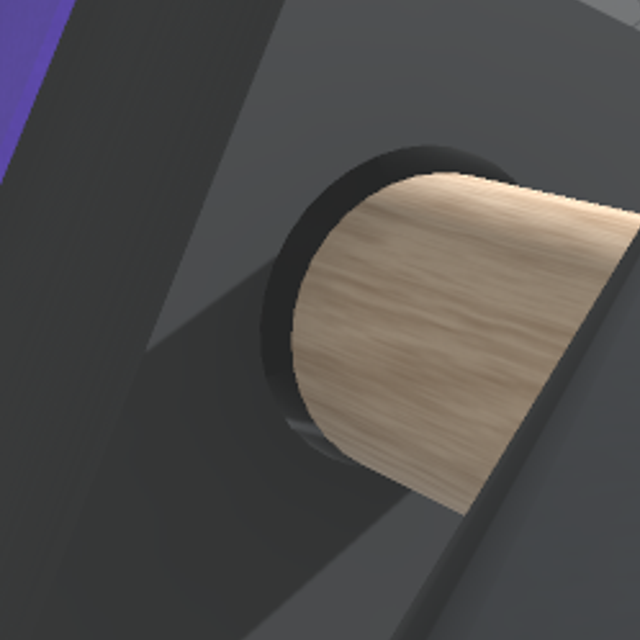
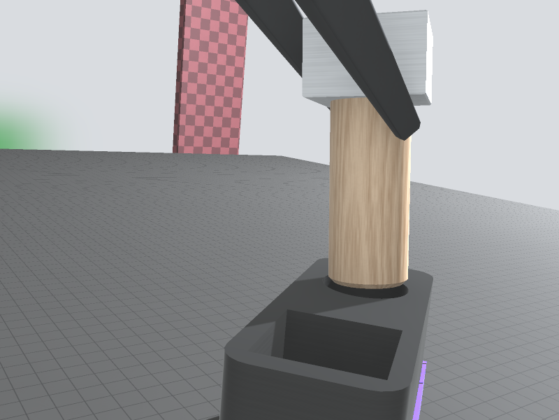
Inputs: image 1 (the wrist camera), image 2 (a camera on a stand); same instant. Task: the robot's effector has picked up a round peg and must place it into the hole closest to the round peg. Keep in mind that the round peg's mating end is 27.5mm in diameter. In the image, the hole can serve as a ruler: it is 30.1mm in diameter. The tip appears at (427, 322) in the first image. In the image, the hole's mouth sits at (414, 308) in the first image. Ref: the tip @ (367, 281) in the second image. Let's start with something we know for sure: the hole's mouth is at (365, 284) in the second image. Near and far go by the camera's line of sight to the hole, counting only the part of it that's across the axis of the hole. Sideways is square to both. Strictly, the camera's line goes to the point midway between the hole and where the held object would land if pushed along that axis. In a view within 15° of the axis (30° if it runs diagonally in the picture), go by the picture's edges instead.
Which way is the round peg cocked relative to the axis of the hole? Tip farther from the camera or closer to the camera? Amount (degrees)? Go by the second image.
4° closer

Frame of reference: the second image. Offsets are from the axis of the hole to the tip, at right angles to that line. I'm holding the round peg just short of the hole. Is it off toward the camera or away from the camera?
It's off toward the camera.

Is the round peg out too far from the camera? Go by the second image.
No

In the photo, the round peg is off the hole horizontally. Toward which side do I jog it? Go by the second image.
The left side

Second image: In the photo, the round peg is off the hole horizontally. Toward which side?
The right side

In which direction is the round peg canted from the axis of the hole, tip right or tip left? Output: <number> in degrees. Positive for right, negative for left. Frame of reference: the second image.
5

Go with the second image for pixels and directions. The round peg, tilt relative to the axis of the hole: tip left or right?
right
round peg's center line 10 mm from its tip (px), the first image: (483, 342)
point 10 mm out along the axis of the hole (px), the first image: (475, 336)
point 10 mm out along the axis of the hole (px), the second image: (368, 257)
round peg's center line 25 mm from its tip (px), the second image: (368, 209)
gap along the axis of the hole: 2 mm
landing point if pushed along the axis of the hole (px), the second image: (367, 285)
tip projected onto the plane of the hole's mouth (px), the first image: (418, 318)
